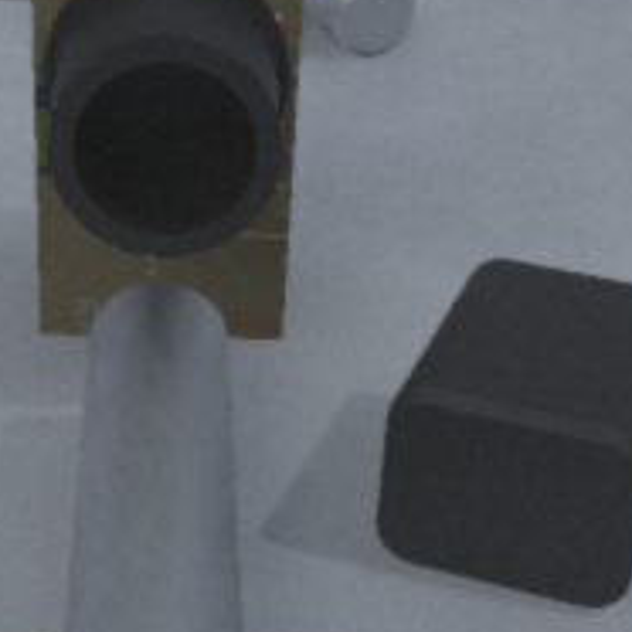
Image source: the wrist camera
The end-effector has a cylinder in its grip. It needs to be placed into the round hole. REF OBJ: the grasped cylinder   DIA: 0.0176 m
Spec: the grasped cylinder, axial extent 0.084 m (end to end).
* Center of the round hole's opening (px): [165, 151]
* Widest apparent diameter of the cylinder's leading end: 107 px
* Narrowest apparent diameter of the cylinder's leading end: 93 px
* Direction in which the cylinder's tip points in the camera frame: [-0.01, -0.55, 0.83]
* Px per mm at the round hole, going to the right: 8.4
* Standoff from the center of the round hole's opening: 1.2 mm
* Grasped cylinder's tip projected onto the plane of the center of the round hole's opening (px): [159, 333]
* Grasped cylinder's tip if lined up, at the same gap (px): [165, 154]
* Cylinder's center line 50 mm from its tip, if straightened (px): [155, 574]
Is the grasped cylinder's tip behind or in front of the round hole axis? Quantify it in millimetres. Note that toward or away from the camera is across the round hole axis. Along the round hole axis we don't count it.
Behind, 24.6 mm
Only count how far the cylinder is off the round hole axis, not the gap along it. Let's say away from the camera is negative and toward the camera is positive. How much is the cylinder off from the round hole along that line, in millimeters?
-24.6 mm
